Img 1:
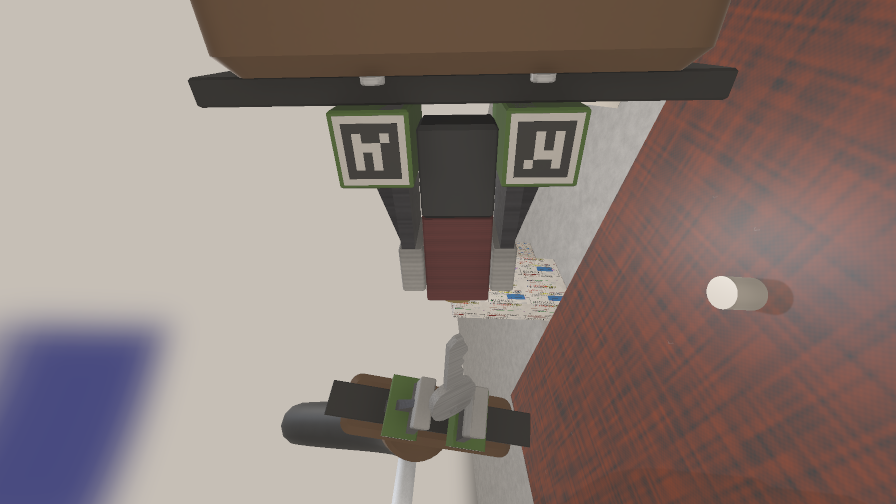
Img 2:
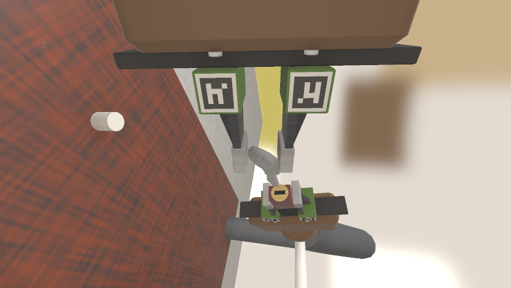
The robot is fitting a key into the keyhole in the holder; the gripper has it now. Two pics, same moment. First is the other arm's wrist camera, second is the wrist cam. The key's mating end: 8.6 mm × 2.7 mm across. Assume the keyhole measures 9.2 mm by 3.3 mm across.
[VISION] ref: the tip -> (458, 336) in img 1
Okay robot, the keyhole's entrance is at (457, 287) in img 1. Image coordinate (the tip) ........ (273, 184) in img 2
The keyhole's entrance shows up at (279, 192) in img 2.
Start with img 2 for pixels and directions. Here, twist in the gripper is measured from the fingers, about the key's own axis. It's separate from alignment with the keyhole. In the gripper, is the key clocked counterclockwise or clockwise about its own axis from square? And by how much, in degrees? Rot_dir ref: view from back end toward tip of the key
Clockwise, 32°
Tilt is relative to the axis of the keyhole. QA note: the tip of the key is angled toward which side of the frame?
Left
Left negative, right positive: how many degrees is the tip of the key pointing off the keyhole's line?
-4°
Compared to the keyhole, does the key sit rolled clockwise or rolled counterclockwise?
Clockwise
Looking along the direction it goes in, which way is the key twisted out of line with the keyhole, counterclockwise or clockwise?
It's twisted 32° clockwise out of line.
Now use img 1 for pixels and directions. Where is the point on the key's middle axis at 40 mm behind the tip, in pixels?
(452, 401)
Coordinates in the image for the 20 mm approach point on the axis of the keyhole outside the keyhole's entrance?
(457, 331)
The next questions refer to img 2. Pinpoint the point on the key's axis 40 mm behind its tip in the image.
(263, 159)
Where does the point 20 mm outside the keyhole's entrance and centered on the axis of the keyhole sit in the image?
(274, 184)
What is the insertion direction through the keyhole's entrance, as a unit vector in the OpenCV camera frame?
[0.29, 0.50, 0.81]
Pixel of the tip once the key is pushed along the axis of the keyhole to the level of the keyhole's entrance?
(279, 193)
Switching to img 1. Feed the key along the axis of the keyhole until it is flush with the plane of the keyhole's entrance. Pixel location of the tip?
(458, 288)
